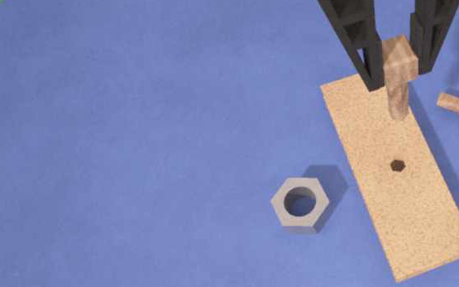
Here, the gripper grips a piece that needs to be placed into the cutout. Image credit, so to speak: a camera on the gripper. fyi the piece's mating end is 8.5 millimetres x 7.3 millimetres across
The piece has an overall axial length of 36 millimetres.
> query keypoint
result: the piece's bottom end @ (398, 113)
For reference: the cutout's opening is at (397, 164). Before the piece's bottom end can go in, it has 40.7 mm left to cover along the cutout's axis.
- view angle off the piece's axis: 35 degrees
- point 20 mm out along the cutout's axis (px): (397, 145)
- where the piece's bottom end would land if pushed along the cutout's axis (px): (398, 159)
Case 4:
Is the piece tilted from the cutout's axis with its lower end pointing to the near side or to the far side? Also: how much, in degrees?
1 degree to the near side
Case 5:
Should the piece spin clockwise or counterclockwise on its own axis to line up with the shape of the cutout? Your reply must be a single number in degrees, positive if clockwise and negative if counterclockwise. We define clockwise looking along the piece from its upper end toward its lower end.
0
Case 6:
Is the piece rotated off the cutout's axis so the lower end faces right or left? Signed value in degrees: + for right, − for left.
2
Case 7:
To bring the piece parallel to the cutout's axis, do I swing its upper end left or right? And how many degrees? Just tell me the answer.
2 degrees right
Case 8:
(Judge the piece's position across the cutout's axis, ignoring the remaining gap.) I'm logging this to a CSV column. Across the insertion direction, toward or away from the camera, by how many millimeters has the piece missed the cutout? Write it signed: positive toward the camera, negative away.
-3.2
